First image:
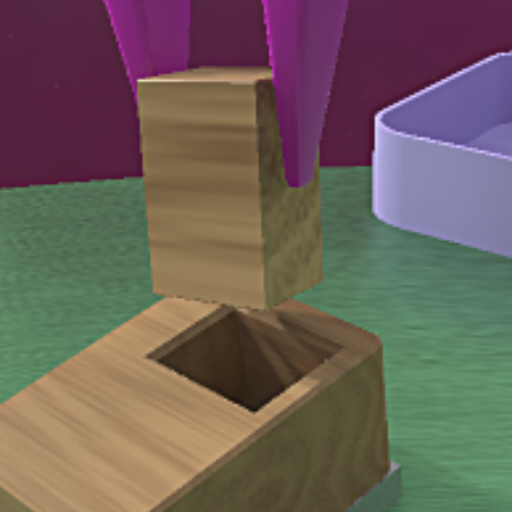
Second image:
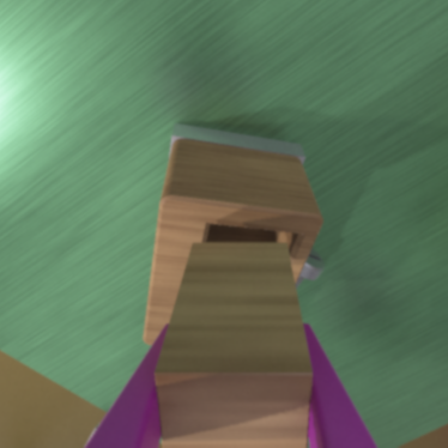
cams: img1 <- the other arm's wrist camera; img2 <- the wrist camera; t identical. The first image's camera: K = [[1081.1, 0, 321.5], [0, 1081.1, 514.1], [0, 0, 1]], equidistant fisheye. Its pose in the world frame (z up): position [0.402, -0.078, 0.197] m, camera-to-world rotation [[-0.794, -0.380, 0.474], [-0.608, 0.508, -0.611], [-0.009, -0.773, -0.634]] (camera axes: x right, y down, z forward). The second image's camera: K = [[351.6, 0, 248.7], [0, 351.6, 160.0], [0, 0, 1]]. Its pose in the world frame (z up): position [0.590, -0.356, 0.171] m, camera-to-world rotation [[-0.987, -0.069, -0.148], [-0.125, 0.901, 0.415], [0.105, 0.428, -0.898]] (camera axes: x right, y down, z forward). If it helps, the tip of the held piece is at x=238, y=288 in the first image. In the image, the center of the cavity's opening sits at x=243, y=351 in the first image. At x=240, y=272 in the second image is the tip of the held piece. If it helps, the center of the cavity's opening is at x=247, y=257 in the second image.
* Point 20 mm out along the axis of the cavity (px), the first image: x=232, y=286
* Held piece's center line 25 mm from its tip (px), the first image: x=233, y=193
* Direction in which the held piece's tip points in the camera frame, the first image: [0.03, 0.87, 0.49]
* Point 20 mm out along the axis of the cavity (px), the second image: x=251, y=297
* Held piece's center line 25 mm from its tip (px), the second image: x=238, y=321
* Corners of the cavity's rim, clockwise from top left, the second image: x=210, y=226, x=299, y=237, x=280, y=283, x=198, y=276
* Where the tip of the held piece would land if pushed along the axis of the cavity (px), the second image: x=238, y=245
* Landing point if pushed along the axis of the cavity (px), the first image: x=245, y=332
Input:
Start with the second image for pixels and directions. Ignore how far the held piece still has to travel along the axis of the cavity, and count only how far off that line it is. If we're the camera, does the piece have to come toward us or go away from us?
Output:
away from us
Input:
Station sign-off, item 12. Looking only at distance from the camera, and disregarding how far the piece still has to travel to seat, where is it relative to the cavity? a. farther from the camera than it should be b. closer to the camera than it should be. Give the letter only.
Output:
b
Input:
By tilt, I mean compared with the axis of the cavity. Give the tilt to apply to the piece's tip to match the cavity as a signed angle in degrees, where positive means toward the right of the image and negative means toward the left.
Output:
-4°
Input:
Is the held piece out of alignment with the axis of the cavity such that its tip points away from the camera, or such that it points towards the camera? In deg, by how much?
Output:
15 degrees away
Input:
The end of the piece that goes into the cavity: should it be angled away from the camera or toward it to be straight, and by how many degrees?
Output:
Toward the camera, 15°
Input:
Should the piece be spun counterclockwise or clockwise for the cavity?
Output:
Clockwise
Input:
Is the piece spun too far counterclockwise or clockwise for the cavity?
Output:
Counterclockwise
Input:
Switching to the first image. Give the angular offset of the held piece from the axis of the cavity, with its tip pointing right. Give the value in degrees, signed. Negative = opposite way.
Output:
-6
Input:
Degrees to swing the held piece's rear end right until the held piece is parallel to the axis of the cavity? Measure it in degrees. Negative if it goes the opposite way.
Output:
-6
